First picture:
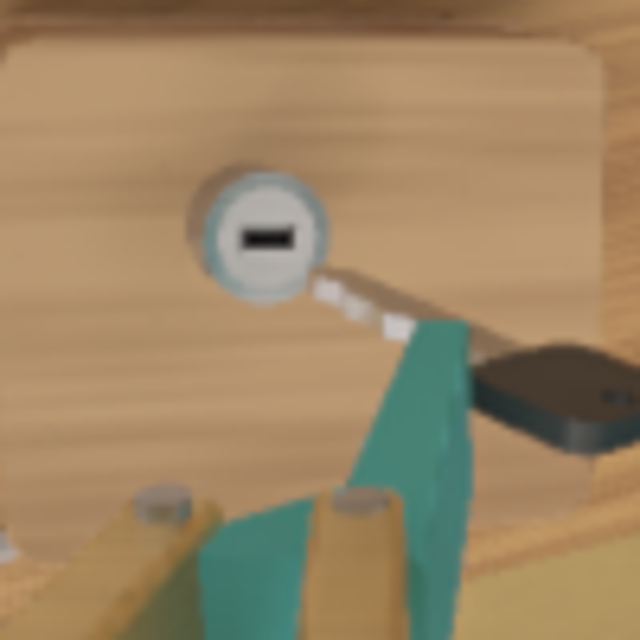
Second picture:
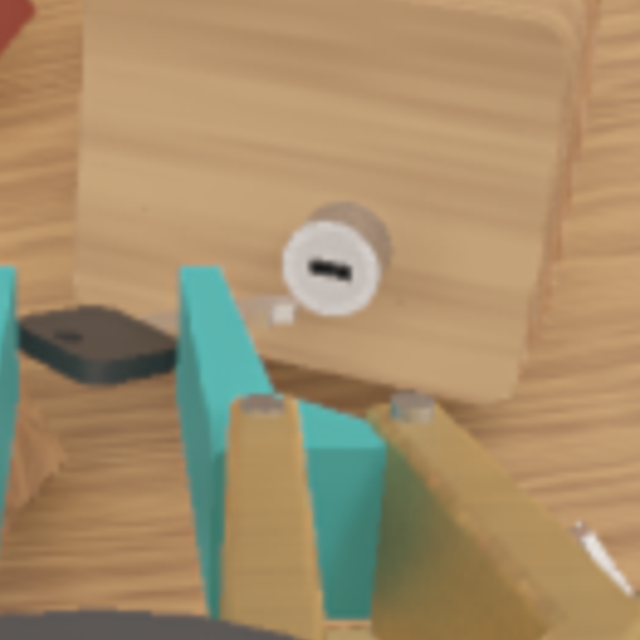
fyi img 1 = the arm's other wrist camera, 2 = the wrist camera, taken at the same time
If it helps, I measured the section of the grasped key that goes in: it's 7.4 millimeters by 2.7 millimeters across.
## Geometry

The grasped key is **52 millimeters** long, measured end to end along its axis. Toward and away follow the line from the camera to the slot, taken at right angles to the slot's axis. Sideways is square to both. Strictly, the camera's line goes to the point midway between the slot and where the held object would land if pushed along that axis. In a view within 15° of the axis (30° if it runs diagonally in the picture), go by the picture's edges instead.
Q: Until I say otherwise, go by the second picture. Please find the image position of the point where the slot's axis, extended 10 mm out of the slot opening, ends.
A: (314, 290)
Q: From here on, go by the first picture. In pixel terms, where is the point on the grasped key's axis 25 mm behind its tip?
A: (456, 342)
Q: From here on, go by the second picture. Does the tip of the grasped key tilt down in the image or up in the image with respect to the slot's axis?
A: Down
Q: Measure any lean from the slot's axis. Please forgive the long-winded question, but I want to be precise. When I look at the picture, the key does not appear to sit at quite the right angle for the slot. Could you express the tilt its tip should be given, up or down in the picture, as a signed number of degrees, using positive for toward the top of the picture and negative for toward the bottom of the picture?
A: +10°
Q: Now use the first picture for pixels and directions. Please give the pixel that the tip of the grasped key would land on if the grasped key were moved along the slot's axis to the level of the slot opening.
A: (270, 250)
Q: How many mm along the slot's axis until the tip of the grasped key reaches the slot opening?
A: 21.0 mm
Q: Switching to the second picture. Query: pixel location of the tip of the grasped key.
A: (294, 307)
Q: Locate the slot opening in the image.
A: (330, 269)
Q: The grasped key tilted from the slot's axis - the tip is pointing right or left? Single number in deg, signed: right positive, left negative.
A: 24
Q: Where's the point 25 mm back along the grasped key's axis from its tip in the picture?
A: (187, 327)
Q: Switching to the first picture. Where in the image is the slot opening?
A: (267, 238)
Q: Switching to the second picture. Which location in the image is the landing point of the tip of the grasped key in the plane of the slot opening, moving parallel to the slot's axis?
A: (328, 260)
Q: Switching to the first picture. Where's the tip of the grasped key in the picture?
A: (313, 277)
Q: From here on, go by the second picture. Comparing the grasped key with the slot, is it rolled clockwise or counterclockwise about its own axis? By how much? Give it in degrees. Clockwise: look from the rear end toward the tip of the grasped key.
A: Unclear from this view: somewhere between 14° clockwise and 15° counterclockwise. I'd look again from closer, or from another side.
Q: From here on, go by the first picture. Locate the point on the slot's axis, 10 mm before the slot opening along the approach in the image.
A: (286, 250)
